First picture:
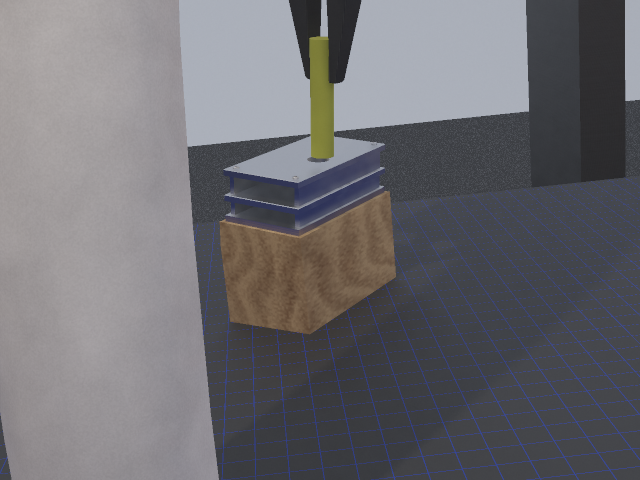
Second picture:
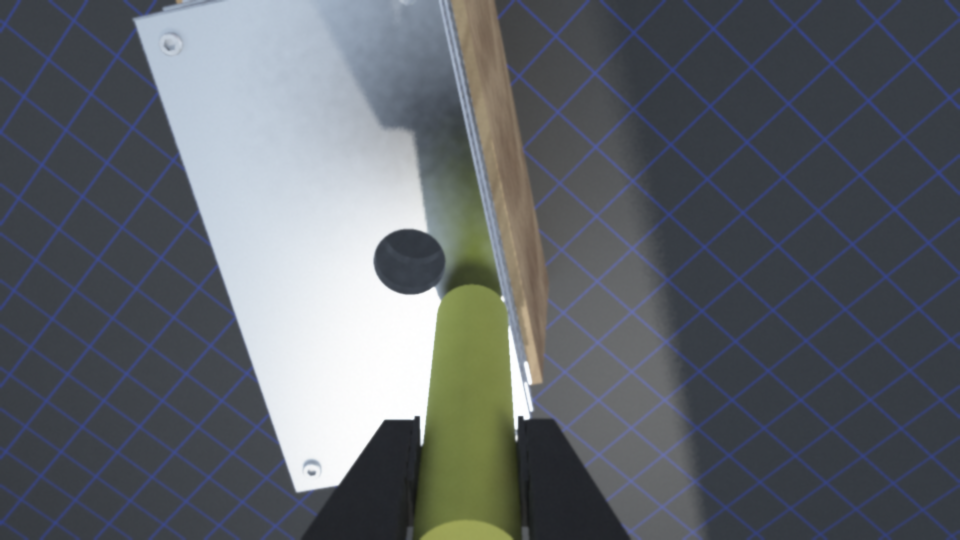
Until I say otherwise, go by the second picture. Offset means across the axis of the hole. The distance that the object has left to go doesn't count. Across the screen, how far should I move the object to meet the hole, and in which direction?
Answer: 13 mm to the left
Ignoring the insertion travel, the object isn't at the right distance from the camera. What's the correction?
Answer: Bring it closer to the camera.
